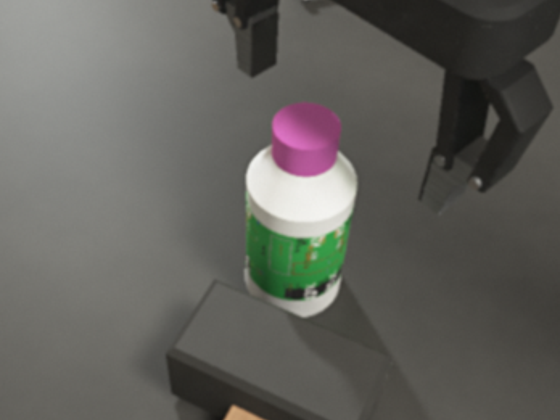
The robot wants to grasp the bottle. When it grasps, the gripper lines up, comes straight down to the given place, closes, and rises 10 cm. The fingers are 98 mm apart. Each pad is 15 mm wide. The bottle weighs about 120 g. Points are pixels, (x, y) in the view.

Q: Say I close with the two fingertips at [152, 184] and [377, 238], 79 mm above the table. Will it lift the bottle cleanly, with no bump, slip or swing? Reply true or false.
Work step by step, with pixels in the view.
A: Way in: clear.
The fingers overlap it by 5 mm from their tips.
They only catch its edge, so the first finger pushes it aside.
Answer: false
